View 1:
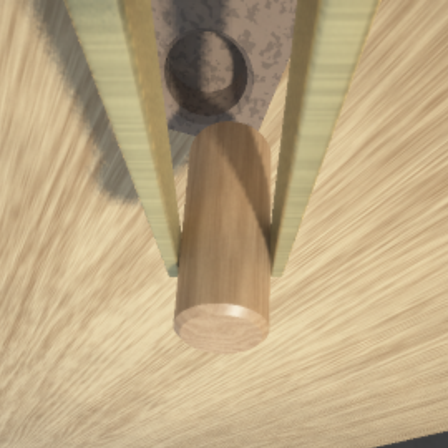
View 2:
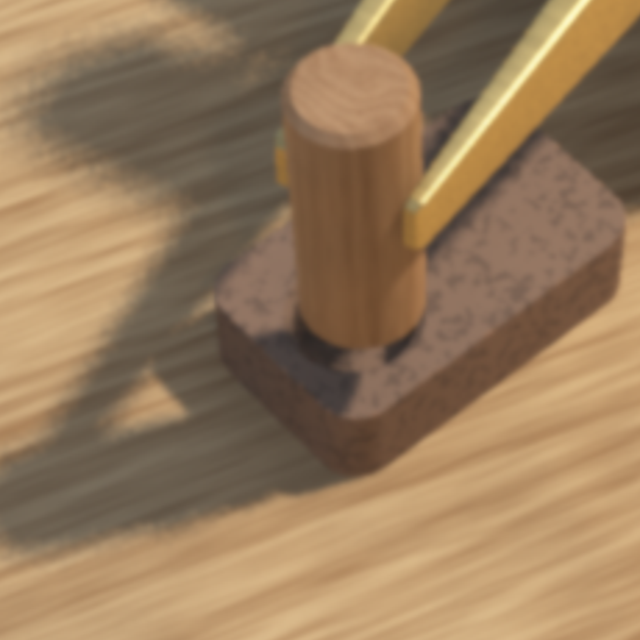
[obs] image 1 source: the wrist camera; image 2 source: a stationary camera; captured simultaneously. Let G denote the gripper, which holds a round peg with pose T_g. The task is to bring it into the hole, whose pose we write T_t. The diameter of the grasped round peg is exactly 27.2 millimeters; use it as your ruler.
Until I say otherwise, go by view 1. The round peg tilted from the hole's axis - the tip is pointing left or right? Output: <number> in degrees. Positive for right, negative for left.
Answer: 2
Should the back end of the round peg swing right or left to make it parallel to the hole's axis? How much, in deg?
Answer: 2° right
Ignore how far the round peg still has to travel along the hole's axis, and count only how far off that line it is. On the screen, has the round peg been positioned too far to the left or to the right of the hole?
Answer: It has been positioned too far to the right.
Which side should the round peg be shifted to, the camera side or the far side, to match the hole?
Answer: The camera side, 9.1 mm.
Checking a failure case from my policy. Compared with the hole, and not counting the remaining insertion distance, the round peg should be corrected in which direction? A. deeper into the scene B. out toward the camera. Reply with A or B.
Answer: B
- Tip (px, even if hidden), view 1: (230, 154)
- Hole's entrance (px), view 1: (205, 81)
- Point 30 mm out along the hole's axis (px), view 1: (204, 150)
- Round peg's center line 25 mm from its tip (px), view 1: (227, 214)
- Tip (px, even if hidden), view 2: (362, 303)
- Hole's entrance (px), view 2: (354, 315)
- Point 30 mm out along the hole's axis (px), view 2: (352, 232)
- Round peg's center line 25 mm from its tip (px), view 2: (358, 229)
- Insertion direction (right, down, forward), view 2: [0.01, 0.51, 0.86]
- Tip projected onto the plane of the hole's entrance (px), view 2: (363, 360)
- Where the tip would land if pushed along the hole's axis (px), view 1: (230, 108)
